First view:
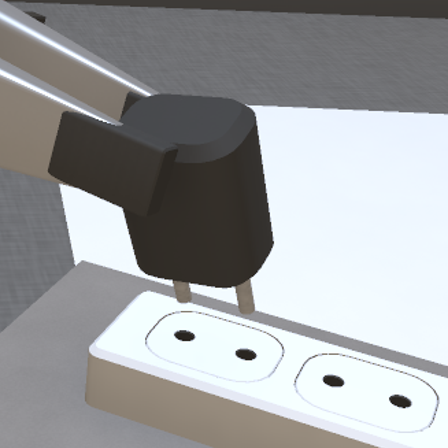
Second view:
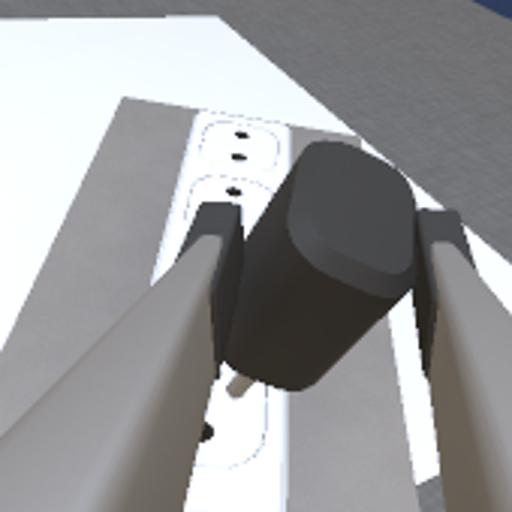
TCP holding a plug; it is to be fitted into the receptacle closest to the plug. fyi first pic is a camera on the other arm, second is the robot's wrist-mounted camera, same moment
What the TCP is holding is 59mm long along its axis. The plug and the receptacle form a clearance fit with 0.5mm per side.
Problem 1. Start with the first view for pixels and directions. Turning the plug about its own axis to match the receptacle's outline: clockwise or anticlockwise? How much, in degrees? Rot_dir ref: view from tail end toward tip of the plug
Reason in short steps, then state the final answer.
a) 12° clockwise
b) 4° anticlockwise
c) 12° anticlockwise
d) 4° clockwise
Across its tip, its midline runs from (178, 298) to (254, 311)
Matched to the receptacle, that would run from (176, 300) to (255, 309)
So it's rolled about 4° clockwise
Final answer: b
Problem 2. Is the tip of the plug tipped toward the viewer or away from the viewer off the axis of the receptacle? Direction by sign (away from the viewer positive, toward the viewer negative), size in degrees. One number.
13
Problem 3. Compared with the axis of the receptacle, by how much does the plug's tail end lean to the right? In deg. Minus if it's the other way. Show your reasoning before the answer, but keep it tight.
Tip at (215, 305)
50 mm back along its center line: (183, 149)
If it were straight, that would be at (243, 130)
The difference has a component of 54.7 px to the left
At about 4.1 px/mm, that's 54.7 / 4.1 = 13.3 mm
Its tail end leans asin(13.3 / 50) = 15° that way, so its tip points to the right
Final answer: -15
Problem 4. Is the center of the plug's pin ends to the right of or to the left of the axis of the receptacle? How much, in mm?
1.6 mm left
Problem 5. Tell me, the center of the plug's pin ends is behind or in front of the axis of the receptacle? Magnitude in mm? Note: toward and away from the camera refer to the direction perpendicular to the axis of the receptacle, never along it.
6.8 mm in front
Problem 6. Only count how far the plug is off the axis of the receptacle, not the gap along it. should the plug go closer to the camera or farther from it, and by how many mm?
farther from the camera, 6.8 mm
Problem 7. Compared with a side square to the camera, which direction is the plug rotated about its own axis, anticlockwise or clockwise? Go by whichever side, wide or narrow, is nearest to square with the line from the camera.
Clockwise
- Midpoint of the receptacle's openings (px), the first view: (215, 344)
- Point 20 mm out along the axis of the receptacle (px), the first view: (224, 284)
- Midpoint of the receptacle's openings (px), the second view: (205, 401)
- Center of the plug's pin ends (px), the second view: (241, 357)
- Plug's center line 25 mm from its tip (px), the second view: (286, 302)
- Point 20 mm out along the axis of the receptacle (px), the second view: (213, 345)
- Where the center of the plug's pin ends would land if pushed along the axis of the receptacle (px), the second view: (233, 403)
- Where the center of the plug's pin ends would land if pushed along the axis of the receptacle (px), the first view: (207, 356)
